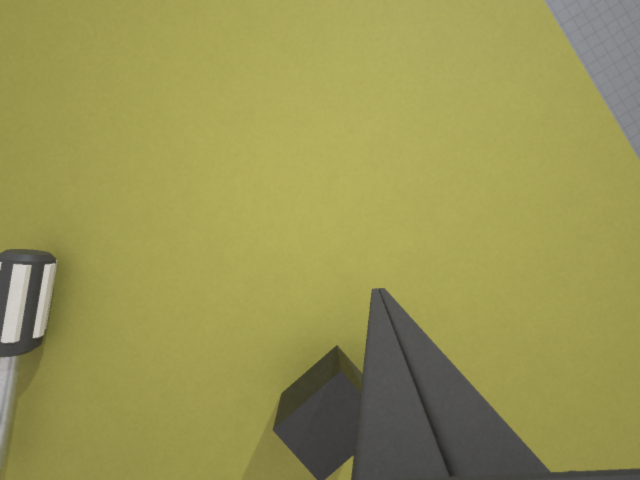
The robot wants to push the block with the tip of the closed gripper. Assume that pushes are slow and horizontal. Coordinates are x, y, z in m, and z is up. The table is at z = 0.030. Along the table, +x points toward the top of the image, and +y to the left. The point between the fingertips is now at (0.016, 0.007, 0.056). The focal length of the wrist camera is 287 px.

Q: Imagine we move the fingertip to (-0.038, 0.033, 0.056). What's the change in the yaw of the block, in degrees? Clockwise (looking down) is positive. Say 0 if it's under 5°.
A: -20

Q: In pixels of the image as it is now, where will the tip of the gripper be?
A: (328, 391)

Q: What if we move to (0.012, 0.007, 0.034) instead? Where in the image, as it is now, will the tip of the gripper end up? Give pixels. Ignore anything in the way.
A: (370, 291)
